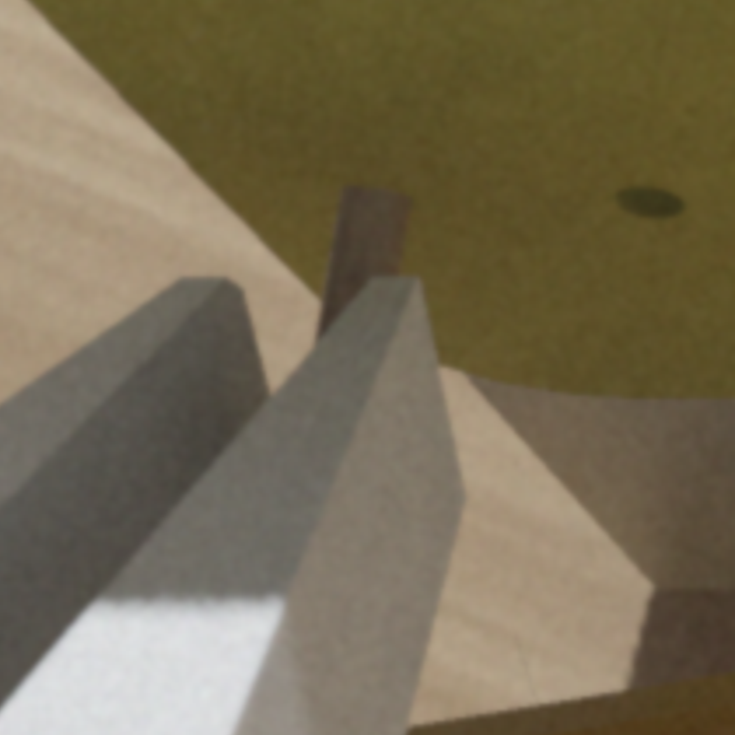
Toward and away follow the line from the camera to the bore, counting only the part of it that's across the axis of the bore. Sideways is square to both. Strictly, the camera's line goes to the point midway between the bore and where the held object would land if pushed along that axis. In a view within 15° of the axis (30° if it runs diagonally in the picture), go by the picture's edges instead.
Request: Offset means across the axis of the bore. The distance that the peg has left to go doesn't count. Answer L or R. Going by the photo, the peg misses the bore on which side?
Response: L
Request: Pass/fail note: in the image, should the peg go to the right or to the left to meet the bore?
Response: To the right
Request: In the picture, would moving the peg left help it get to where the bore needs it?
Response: No
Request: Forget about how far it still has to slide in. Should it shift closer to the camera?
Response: No
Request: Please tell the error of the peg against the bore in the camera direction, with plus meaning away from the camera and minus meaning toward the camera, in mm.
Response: -2.1 mm
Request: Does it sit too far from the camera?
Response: No.
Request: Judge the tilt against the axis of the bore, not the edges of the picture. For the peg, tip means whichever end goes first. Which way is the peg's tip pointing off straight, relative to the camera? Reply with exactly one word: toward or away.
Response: toward
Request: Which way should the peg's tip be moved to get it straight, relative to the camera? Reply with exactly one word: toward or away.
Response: away
